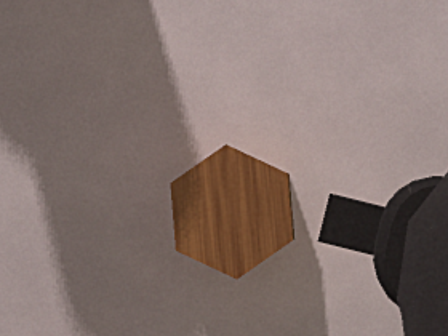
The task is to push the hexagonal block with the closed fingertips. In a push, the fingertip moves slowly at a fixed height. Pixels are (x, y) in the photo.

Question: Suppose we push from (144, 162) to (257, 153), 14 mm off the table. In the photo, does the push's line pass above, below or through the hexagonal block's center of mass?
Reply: Above it

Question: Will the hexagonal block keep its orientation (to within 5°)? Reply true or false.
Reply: false
